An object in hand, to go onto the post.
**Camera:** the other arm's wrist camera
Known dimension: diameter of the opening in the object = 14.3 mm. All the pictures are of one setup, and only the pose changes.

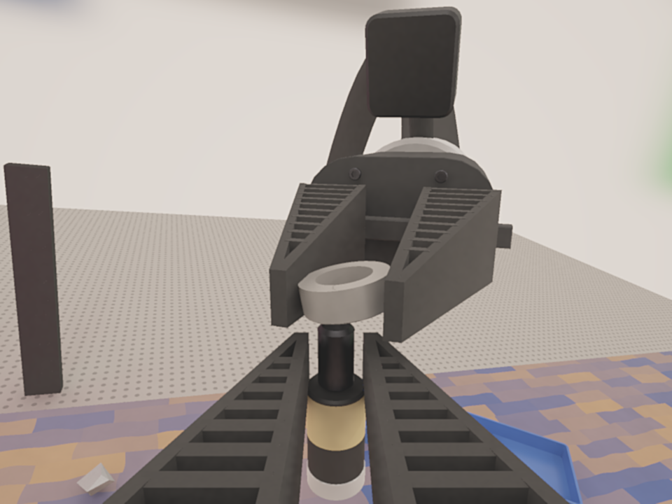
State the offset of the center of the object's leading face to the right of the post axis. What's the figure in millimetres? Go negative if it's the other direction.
3.4
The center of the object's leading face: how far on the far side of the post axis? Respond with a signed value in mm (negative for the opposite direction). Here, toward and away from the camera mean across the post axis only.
-4.8
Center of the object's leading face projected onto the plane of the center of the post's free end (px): [349, 332]
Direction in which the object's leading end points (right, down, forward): [0.18, 0.96, 0.22]

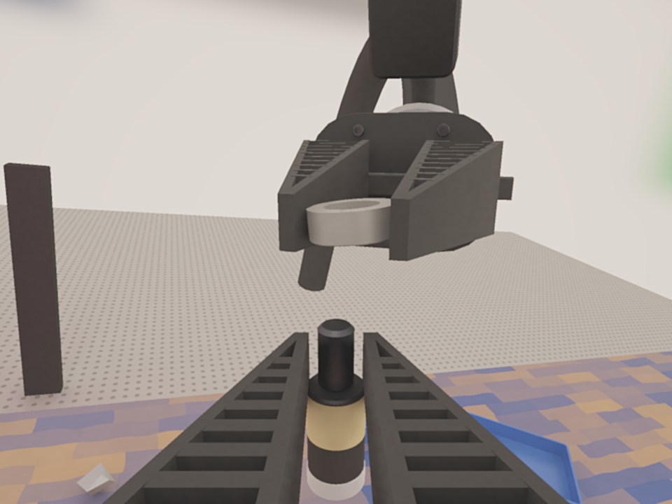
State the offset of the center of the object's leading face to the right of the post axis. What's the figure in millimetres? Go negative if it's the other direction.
4.5
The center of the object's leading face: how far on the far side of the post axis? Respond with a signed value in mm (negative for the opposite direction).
3.0
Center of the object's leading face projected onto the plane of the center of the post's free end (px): [353, 319]
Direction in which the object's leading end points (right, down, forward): [0.09, 0.97, 0.24]

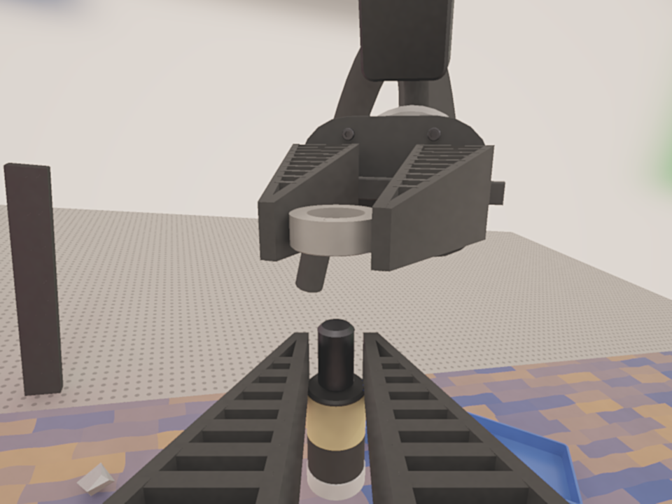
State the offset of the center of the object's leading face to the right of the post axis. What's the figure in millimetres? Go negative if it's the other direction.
0.0
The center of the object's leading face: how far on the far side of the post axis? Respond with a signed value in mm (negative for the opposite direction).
0.0
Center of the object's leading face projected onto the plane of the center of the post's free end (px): [335, 324]
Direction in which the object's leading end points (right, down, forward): [0.00, 0.96, 0.27]

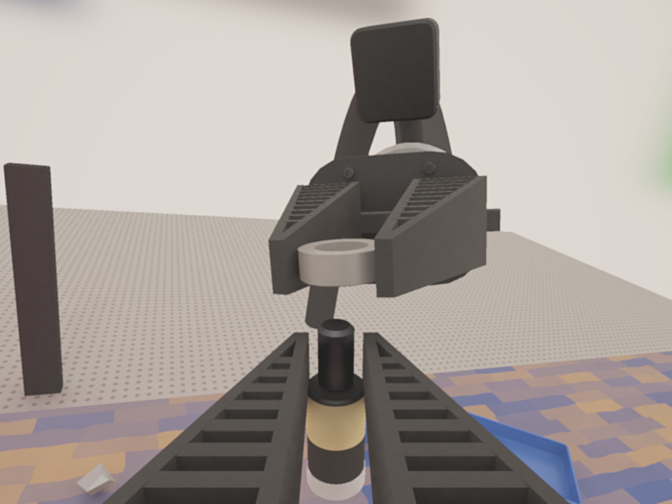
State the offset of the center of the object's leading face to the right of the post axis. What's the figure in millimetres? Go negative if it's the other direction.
1.8
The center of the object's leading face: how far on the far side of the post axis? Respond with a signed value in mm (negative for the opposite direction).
4.8
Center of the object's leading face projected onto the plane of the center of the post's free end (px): [342, 317]
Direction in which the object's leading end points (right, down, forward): [0.06, 0.98, 0.19]

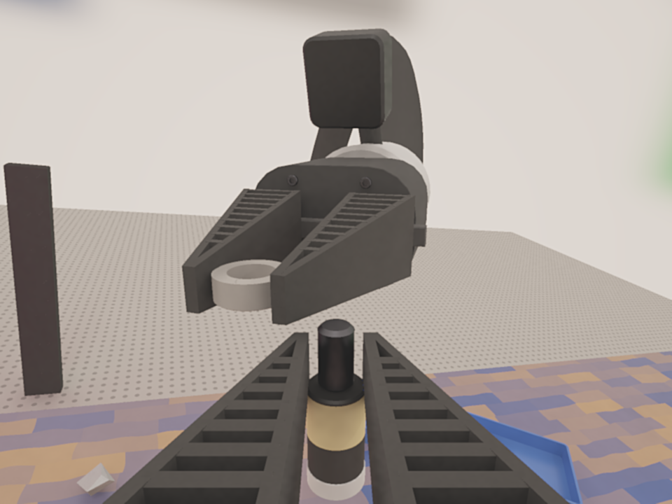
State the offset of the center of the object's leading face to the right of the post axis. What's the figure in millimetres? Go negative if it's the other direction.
-22.8
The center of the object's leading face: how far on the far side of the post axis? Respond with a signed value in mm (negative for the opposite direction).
18.9
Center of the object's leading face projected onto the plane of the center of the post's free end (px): [253, 301]
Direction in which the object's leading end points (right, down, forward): [0.00, 0.96, 0.27]

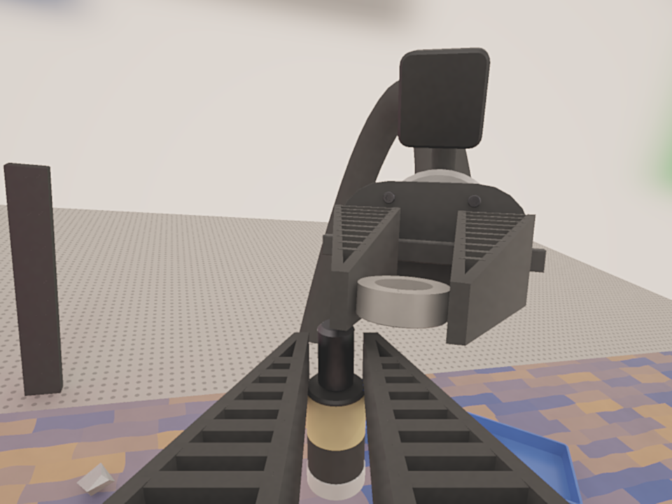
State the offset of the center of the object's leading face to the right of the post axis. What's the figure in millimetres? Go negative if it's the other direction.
16.6
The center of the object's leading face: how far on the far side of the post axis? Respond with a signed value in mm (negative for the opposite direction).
-3.1
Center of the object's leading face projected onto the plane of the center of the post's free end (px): [400, 332]
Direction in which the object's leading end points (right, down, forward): [-0.05, 0.99, 0.12]

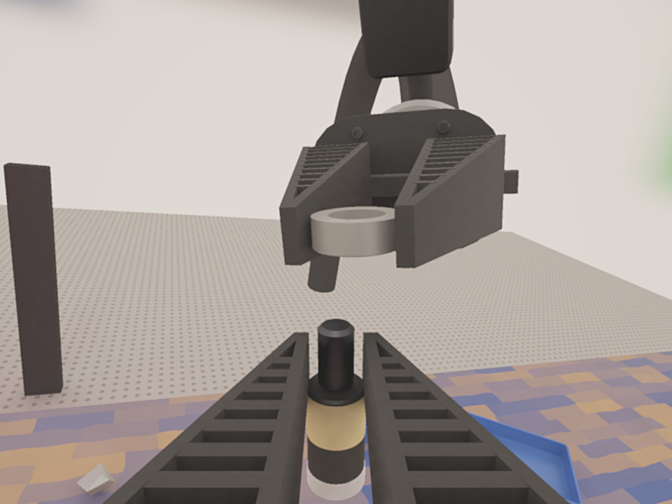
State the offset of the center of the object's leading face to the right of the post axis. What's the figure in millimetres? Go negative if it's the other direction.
5.4
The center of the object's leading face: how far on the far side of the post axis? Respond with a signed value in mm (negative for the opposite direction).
0.8
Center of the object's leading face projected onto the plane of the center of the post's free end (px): [356, 323]
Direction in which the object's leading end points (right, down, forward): [0.04, 0.97, 0.25]

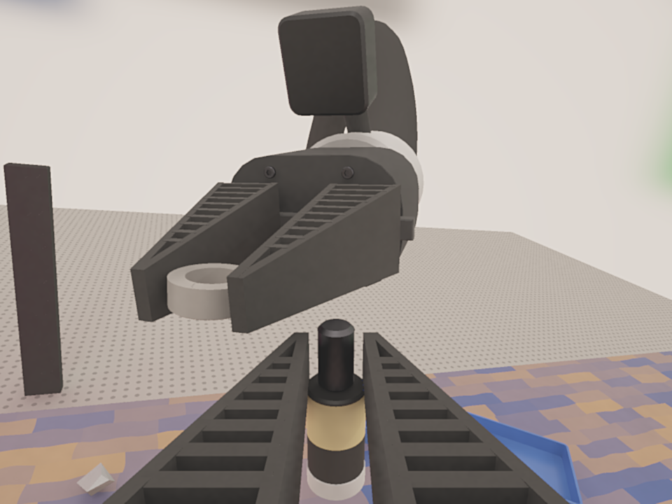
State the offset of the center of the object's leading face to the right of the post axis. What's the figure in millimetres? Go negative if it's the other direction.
-31.7
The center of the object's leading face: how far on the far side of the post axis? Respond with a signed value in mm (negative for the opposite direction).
8.2
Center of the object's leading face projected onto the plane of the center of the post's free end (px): [214, 319]
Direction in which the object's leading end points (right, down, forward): [-0.07, 0.97, 0.24]
